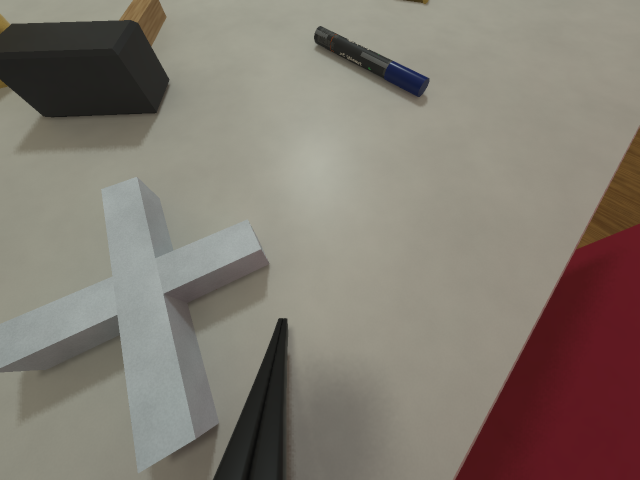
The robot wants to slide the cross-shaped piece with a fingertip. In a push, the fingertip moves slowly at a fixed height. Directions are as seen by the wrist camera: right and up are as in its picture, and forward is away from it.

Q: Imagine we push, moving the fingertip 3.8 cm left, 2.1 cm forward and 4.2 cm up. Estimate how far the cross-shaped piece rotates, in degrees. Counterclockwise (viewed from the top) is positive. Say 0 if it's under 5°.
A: 15

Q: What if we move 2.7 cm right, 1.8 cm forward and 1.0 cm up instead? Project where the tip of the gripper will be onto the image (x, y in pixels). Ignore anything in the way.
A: (335, 295)

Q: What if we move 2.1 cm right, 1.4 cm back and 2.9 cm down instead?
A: (326, 399)

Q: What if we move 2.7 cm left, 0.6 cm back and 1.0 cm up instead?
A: (225, 307)
